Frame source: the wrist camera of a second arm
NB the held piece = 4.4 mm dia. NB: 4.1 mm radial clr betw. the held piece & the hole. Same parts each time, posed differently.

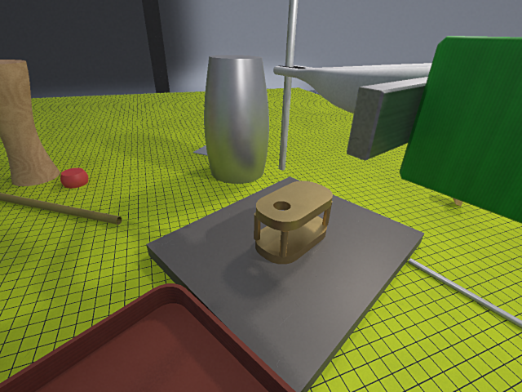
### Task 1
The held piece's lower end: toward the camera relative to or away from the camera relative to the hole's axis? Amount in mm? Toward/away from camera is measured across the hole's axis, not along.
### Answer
Toward, 0.9 mm
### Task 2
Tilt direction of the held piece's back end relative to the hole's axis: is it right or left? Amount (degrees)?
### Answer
0°
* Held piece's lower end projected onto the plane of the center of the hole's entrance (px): (279, 206)

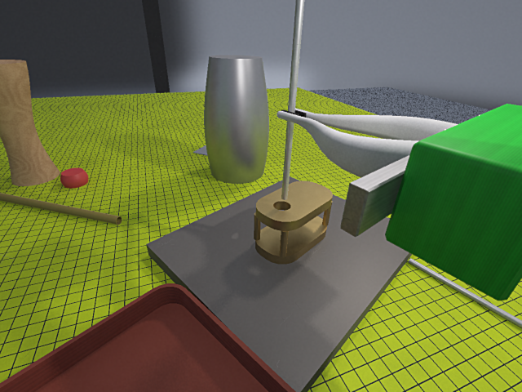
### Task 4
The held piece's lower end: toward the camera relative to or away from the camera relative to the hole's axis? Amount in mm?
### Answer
Away, 3.1 mm
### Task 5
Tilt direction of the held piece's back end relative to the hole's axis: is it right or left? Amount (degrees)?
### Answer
0°
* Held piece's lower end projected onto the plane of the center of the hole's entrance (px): (283, 203)

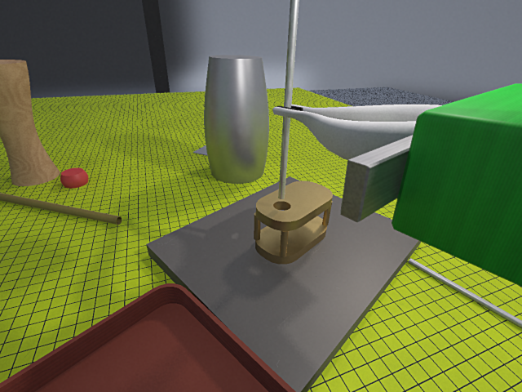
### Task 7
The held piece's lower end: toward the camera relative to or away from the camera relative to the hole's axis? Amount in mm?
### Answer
Toward, 2.1 mm
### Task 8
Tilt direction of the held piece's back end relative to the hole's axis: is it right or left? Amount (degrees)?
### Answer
0°
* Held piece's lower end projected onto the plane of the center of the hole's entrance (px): (280, 207)
